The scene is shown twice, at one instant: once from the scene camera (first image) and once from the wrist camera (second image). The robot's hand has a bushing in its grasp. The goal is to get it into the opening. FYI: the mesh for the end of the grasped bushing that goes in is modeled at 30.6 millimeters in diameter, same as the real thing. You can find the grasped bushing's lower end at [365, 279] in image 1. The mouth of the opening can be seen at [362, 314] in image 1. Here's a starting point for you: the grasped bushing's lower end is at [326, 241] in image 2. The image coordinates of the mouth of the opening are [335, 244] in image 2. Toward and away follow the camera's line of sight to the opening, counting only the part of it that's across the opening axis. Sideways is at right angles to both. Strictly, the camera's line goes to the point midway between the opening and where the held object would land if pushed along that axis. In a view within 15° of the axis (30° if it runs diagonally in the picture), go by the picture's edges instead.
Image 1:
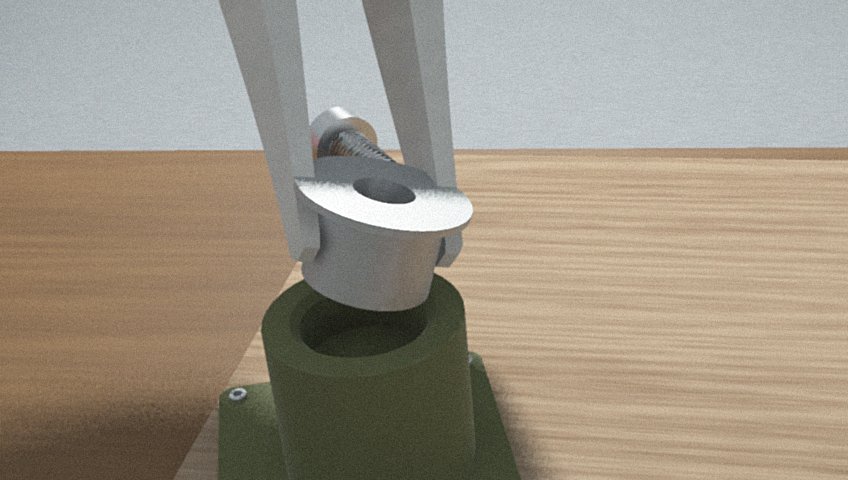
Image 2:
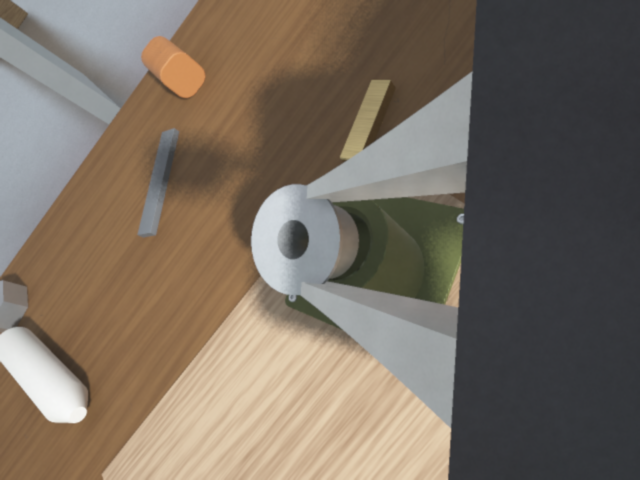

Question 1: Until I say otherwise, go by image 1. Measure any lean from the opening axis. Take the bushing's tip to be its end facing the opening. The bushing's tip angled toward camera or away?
toward

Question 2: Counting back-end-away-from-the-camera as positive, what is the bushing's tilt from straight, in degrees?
4 degrees

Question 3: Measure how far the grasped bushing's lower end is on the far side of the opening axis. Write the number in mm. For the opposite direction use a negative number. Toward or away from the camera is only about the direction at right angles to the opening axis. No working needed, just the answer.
+1.6

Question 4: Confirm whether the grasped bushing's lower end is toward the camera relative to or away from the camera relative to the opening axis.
away
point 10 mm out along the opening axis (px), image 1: [358, 278]
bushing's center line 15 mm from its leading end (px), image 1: [377, 221]
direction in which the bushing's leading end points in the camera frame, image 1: [-0.21, 0.90, 0.39]
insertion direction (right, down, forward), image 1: [0.08, 0.86, 0.50]
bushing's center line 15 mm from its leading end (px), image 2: [305, 240]
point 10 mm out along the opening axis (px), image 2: [323, 235]
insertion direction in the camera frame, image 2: [0.52, 0.34, 0.78]
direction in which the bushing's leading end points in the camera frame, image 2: [0.56, 0.04, 0.83]
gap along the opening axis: 8.7 mm
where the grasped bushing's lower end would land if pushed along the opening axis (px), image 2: [336, 248]
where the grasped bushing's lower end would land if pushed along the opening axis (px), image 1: [369, 309]

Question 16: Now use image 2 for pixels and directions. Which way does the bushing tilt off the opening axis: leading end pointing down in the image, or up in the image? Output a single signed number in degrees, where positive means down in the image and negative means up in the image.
-16

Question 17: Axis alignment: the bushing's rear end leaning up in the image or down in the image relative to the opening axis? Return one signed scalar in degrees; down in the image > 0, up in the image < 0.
+16

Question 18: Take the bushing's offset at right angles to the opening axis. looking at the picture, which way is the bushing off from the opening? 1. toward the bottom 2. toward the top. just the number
1

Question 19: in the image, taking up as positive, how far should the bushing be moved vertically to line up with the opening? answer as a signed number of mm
+1.3 mm
